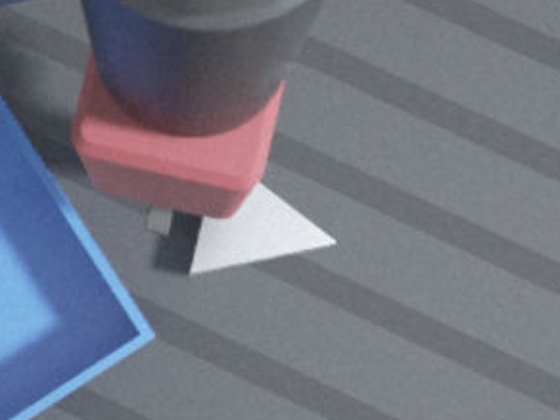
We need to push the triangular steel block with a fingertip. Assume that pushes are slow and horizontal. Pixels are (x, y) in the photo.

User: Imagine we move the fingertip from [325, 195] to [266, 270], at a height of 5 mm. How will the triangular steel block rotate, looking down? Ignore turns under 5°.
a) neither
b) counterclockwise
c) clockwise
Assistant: c
